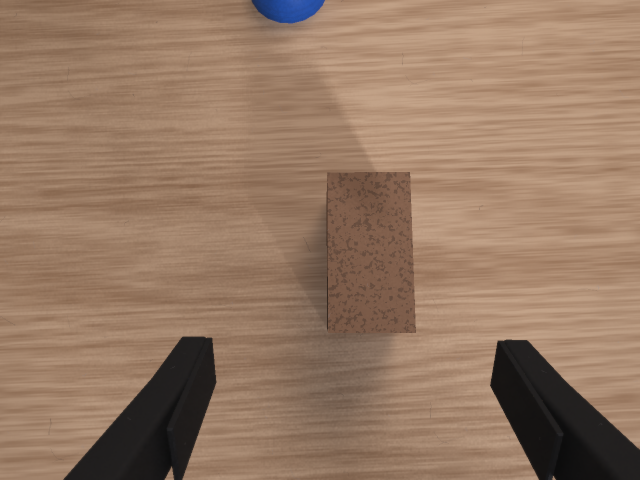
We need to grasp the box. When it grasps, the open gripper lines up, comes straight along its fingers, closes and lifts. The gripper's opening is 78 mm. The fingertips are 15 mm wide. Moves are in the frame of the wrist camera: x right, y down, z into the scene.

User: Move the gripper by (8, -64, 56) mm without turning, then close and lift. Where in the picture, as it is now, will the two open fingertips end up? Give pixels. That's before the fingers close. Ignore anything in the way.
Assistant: (265, 164) and (458, 165)

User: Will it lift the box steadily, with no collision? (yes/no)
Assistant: yes

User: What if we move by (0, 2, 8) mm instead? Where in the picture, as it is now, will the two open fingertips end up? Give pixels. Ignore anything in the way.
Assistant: (220, 361) and (483, 364)

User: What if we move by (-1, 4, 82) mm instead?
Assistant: (254, 320) and (423, 322)

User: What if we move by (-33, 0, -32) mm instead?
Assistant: (20, 400) and (392, 404)
